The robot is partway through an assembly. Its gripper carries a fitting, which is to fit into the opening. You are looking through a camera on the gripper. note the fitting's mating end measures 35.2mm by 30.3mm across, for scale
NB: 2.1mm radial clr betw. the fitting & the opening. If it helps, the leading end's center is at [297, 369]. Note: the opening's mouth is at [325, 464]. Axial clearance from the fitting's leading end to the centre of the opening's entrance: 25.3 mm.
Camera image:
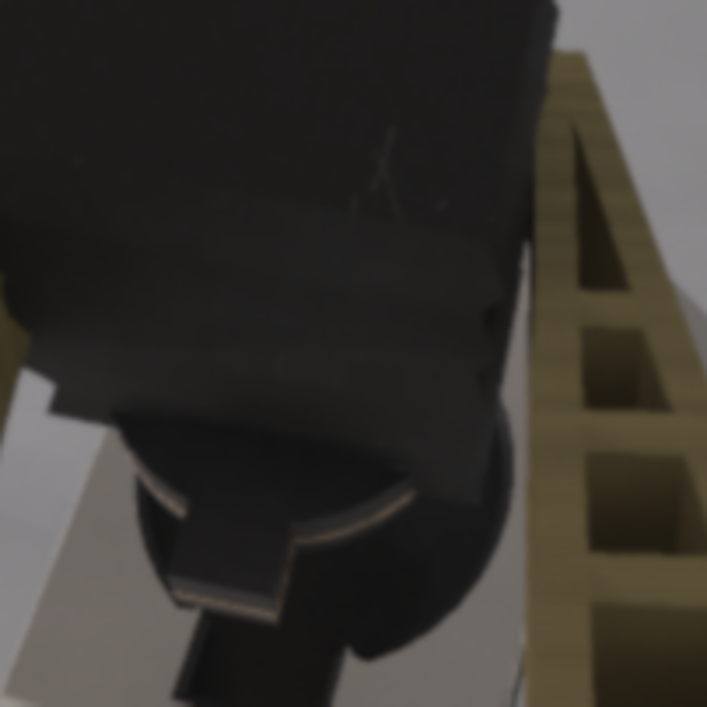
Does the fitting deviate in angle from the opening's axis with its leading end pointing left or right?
left
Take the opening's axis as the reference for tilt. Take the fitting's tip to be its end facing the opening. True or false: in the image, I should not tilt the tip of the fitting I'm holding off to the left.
True
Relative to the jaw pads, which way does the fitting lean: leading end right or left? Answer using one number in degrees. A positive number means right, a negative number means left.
-2
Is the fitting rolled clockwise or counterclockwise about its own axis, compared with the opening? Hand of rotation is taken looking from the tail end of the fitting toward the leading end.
counterclockwise
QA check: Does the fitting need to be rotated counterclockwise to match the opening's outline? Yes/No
No
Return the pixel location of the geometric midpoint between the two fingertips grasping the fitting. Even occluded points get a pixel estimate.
[292, 127]
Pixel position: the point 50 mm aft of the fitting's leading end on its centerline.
[253, 68]
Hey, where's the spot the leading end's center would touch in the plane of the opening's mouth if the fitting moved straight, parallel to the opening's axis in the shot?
[320, 462]
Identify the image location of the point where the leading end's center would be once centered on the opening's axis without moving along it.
[302, 371]
